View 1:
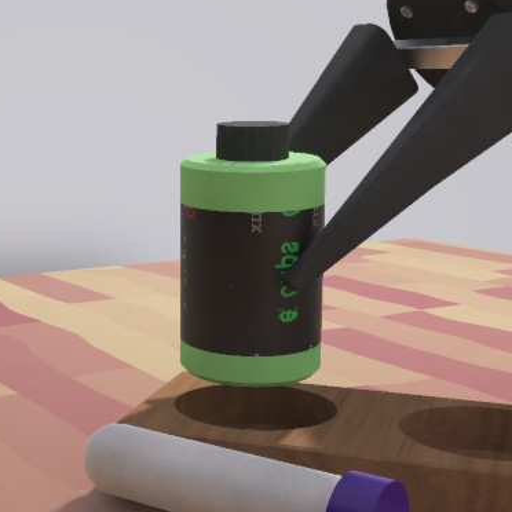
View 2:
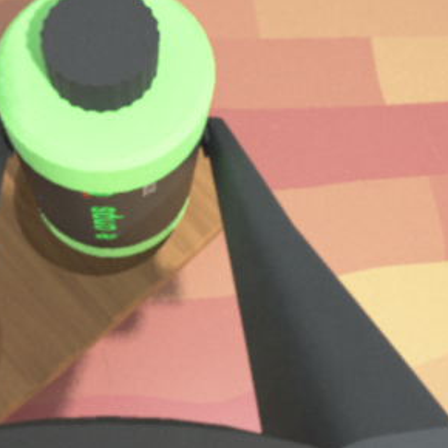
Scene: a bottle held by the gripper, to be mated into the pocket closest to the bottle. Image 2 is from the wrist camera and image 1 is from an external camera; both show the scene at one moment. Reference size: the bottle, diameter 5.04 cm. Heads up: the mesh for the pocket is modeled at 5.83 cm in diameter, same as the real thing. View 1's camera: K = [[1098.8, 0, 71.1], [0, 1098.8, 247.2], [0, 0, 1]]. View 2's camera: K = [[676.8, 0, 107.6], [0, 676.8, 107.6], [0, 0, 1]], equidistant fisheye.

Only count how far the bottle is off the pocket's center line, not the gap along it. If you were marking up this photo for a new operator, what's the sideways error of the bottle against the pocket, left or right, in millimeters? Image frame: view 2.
Right, 5 mm
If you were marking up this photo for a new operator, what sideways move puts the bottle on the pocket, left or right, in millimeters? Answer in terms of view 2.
Left, 5 mm
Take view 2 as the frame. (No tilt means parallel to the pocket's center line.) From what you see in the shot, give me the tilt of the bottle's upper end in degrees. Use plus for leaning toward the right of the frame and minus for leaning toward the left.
-2°
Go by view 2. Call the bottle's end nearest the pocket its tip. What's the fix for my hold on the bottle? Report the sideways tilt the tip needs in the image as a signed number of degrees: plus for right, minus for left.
-2°
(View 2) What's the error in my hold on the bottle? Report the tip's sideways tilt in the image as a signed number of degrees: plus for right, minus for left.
2°
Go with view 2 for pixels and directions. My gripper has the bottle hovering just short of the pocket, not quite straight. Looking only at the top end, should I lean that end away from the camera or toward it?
Toward the camera.
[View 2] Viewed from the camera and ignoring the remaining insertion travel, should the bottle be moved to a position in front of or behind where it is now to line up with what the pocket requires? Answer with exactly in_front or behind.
behind
